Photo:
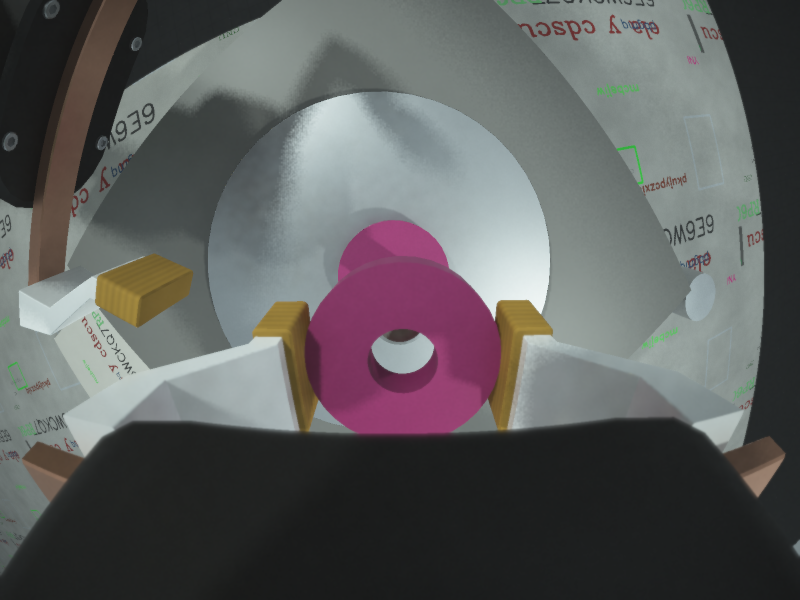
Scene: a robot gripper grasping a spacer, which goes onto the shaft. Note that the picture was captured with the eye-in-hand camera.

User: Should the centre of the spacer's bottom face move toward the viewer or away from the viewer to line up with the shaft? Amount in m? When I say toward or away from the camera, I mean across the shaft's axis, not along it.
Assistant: toward, 0.0059 m
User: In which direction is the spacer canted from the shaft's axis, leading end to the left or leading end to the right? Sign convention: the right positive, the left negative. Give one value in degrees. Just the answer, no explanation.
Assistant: 2.7
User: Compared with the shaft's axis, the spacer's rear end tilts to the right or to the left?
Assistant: left
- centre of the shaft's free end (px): (400, 318)
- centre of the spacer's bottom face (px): (402, 345)
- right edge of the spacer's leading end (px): (490, 332)
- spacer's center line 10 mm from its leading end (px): (402, 362)
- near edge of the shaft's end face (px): (396, 294)
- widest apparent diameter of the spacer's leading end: 175 px
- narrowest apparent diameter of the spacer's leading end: 164 px
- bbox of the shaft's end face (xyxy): [375, 294, 425, 341]
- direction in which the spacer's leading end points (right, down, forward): [-0.01, -0.24, 0.97]
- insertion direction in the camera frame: [-0.05, -0.24, 0.97]
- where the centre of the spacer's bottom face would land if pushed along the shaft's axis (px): (402, 341)
